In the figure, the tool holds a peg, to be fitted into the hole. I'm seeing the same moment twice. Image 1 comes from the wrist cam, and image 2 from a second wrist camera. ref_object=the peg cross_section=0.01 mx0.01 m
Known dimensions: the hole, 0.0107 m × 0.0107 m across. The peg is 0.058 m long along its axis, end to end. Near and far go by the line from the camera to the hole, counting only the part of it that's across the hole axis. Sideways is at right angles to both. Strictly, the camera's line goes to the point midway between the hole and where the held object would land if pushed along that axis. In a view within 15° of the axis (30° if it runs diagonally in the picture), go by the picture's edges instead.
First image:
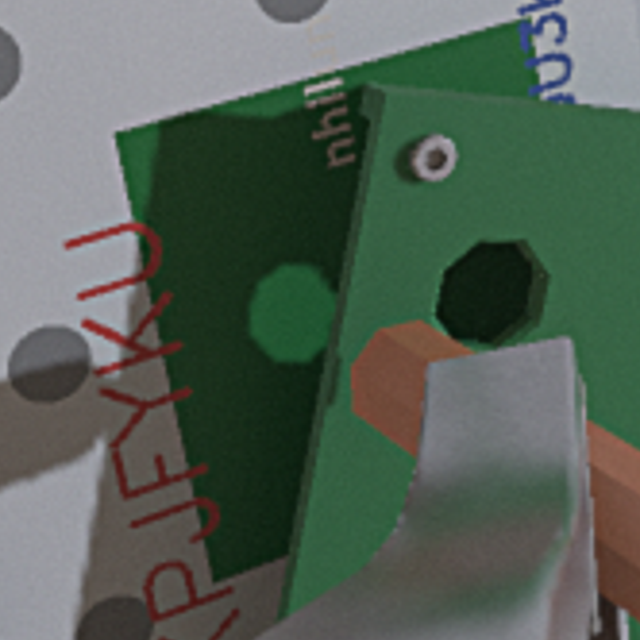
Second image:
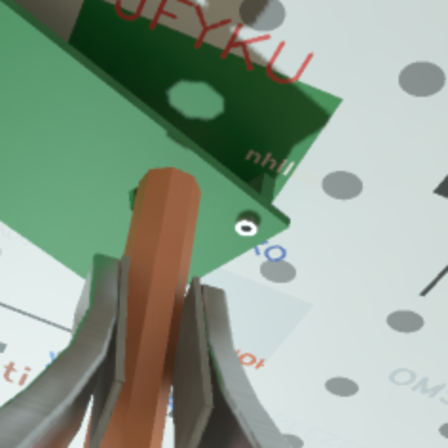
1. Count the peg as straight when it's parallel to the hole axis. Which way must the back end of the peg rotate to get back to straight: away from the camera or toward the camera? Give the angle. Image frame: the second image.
Toward the camera, 4.7°
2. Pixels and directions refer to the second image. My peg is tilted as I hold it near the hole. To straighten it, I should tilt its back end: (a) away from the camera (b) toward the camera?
b
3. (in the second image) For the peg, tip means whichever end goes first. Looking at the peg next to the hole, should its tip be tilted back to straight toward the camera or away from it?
Its tip should be tilted back away from the camera.
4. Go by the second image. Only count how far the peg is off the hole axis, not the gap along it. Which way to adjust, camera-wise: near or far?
Far.
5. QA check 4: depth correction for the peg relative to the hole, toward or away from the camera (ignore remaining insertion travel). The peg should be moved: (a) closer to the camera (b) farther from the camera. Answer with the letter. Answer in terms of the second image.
b
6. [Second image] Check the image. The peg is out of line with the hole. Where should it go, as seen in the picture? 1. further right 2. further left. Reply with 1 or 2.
2
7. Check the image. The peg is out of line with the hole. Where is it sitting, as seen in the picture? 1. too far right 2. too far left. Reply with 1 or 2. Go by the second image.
1
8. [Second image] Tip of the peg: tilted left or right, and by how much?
Left by 3.5°
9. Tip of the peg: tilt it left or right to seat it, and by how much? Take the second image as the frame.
Right by 3.5°
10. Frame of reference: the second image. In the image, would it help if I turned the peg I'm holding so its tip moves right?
Yes
